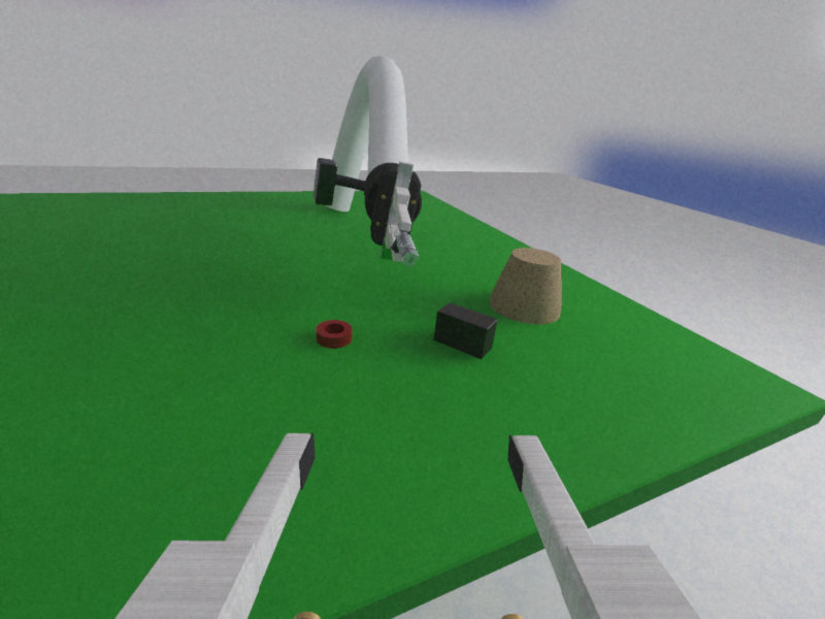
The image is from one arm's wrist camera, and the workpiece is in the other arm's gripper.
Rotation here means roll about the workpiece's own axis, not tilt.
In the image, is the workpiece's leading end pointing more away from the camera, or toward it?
toward
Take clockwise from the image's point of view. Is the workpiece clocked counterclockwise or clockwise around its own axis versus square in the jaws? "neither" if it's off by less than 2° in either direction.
clockwise
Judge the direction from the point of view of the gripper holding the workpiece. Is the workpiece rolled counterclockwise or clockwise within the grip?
counterclockwise
